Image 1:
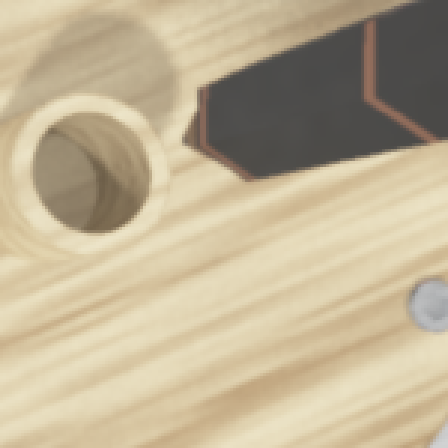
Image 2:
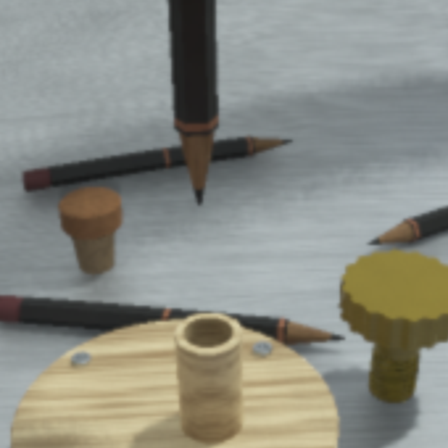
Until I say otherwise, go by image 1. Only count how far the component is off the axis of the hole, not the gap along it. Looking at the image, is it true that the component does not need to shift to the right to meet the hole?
Yes

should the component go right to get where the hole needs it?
no
